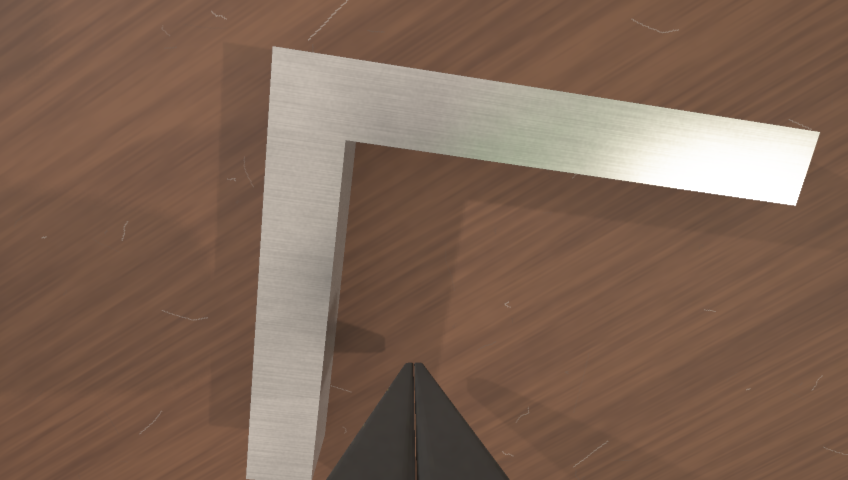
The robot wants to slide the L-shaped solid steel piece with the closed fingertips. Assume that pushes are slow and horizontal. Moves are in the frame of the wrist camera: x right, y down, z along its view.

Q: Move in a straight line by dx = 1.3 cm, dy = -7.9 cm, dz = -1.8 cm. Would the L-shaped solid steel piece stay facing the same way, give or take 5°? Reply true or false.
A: true

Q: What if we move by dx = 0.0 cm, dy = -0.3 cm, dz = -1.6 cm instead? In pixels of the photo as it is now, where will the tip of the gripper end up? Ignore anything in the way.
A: [412, 378]
